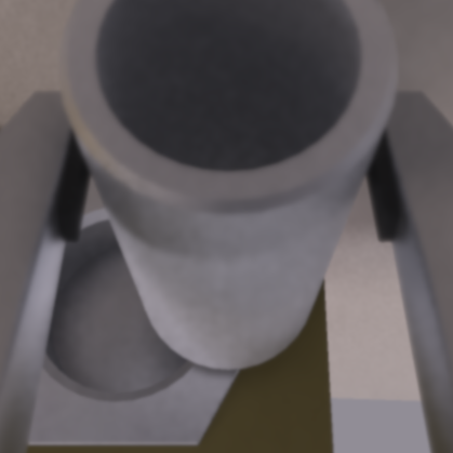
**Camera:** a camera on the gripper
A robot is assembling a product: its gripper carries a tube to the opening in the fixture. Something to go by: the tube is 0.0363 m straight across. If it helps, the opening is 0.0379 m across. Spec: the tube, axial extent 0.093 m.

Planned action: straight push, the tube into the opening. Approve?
Not yet. Move the tube 22.7 mm left and 2.9 mm down in the image. Then slide it straight in.

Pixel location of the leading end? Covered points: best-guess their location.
(228, 280)

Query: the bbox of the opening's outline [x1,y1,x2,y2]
[31, 214, 209, 390]

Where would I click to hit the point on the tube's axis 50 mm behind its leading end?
(228, 194)

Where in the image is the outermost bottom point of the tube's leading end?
(228, 369)

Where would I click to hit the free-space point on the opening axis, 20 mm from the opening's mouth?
(108, 272)

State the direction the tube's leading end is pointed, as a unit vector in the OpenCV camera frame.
[0.00, 0.43, 0.90]

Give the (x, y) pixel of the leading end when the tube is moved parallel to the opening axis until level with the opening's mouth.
(228, 284)
